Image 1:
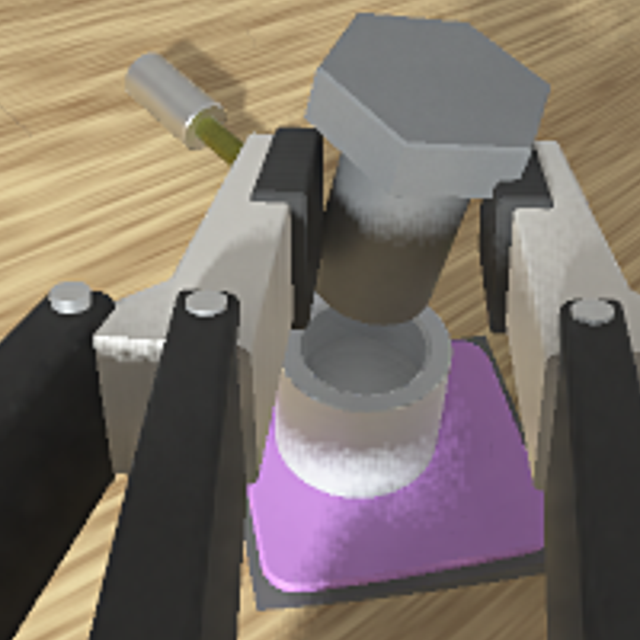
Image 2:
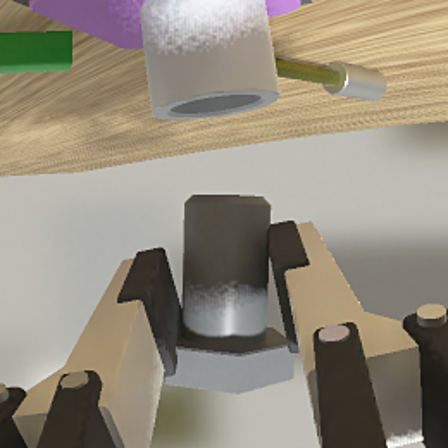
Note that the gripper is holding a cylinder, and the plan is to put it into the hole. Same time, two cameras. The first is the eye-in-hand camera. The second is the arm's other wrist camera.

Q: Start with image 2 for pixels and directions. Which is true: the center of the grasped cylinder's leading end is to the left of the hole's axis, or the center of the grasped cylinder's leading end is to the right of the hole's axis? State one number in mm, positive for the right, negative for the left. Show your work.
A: Tip at [228, 195], hole at [216, 106]
Gap along the axis ≈ 24.4 mm
Pushed straight in, it lands at [214, 100]
Its miss has a component of 0.9 px to the left
Scale that way ≈ 3.85 px/mm
Offset = 0.9 / 3.85 = 0.2 mm
=> -0.2
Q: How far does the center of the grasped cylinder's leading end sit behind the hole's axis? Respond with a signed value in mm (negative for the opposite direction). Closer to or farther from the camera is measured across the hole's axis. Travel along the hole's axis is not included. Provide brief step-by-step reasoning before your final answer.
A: Image 2: tip at [228, 195], hole at [216, 106]
Image 1: tip at [368, 285], hole at [363, 342]
Let g be the gap along the axis, d the offset away from image 2's camera, and s the offset to the right in image 2
s ≈ -0.2 mm
In image 2 it looks 22.4 mm out along the axis: 0.98 g + 0.19 d = 22.4
In image 1 it looks 10.1 mm out along the axis: 0.67 g + 0.74 d + 0.03 s = 10.1
Solving: g = 24.5 mm, d = -8.5 mm
=> -8.5
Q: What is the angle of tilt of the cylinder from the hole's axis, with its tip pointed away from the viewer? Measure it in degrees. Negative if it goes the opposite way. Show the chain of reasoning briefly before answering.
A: If it were straight, the cylinder would be seen about 89° from end-on
It's seen about 88° from end-on
Its rear end leans 89 - 88 = 1° toward the viewer, so its tip points away from the viewer
=> 1
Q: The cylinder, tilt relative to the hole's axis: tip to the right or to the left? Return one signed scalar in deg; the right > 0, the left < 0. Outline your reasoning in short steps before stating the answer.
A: Tip at [228, 195]
30 mm back along its center line: [224, 314]
If it were straight, that would be at [244, 313]
The difference has a component of 20.2 px to the left
At about 3.93 px/mm, that's 20.2 / 3.93 = 5.1 mm
Its rear end leans asin(5.1 / 30) = 10° that way, so its tip points to the right
=> 10
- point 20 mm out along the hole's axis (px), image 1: [370, 270]
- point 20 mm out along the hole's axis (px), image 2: [226, 180]
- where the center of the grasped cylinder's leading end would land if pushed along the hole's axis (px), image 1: [360, 375]
